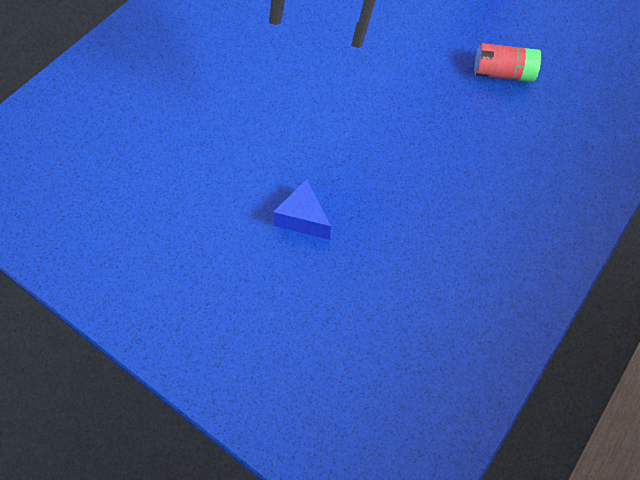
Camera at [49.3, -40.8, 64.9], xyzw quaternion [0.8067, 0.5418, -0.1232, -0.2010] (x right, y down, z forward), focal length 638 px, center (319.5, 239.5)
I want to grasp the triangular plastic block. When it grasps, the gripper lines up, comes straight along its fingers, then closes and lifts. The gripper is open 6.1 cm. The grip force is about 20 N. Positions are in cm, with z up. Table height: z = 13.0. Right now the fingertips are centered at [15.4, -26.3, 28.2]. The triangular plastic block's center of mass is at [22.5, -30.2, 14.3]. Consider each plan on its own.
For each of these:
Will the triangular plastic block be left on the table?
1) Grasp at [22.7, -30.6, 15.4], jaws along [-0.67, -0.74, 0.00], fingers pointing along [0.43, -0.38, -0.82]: Yes
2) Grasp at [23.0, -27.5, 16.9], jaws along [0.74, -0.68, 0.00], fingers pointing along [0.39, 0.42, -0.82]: Yes
